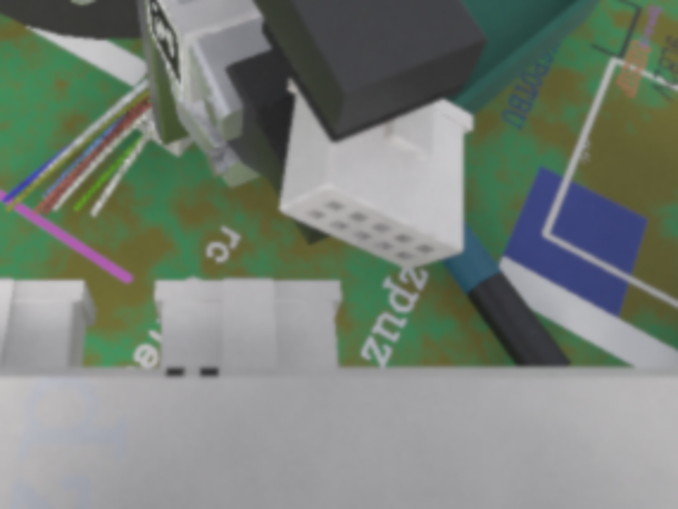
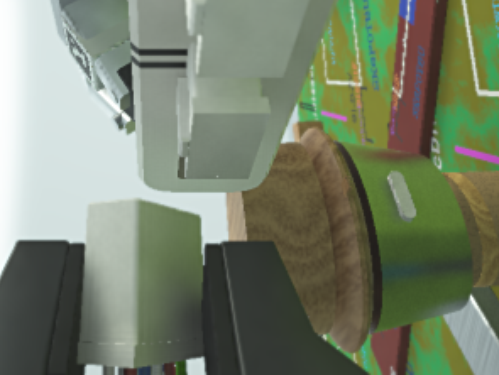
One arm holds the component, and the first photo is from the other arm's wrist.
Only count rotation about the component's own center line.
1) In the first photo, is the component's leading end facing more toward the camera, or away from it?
Toward
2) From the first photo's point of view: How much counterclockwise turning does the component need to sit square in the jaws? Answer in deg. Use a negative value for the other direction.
31
